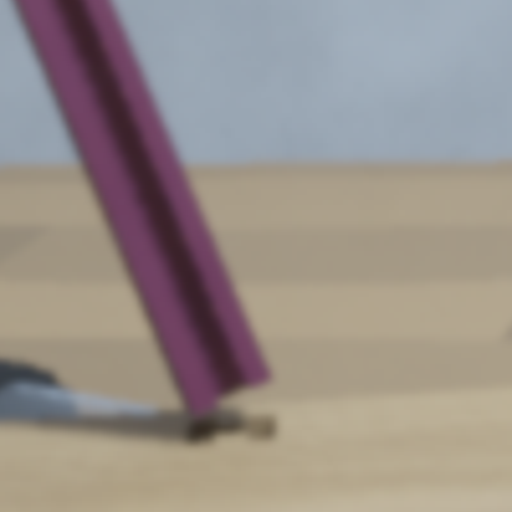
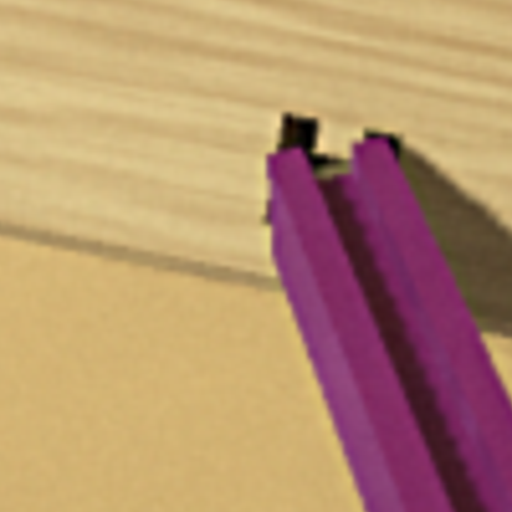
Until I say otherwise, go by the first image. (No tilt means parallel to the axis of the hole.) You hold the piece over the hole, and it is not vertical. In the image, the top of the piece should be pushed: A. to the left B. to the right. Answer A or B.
B
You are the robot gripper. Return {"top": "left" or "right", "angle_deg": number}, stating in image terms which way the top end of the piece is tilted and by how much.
{"top": "left", "angle_deg": 19.1}
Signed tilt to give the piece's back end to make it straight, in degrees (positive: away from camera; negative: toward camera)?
-6.8°
